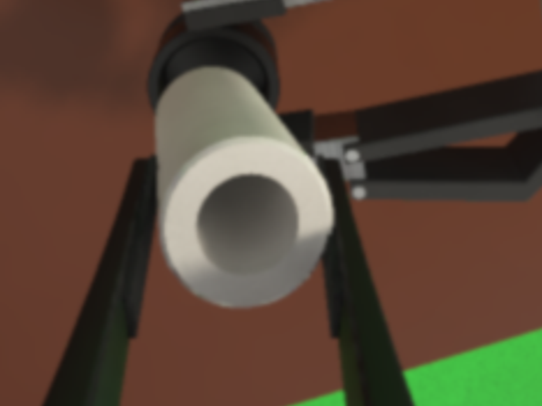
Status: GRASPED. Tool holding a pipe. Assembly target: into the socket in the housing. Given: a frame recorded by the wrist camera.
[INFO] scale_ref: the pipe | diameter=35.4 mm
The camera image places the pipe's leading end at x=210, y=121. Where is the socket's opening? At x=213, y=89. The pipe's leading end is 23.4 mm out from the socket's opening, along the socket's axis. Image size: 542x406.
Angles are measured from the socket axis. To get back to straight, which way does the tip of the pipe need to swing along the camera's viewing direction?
Toward the camera

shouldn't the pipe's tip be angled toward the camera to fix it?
yes

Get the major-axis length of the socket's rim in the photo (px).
103 px

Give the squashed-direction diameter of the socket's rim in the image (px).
94 px

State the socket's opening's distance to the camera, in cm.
24.4 cm

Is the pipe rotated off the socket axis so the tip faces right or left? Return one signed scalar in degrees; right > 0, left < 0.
-6.8

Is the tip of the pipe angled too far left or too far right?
Too far left

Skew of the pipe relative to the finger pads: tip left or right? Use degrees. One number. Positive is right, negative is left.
-8.6

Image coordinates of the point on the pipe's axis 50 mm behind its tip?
x=228, y=170

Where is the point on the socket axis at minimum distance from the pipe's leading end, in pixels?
x=209, y=120

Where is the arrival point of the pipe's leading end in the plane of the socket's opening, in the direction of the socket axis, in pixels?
x=214, y=90
